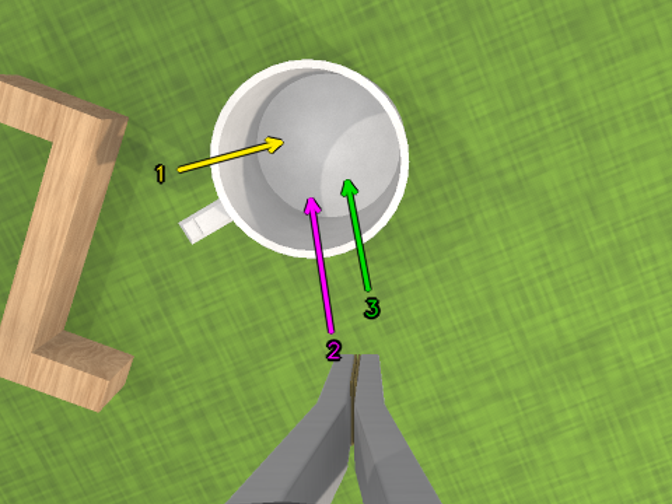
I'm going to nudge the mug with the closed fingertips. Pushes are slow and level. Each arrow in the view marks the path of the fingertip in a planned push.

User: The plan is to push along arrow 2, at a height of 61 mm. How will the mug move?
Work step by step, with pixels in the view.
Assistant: The push goes from (331, 331) to (310, 200).
In the view, it goes mostly up.
The center of mass is at (312, 157). Projected to the push's height, it's at (304, 163).
The push's line passes through the center of mass.
Pushing up, through the center of mass, slides it with almost no turn.
Answer: It slides along with almost no turn.
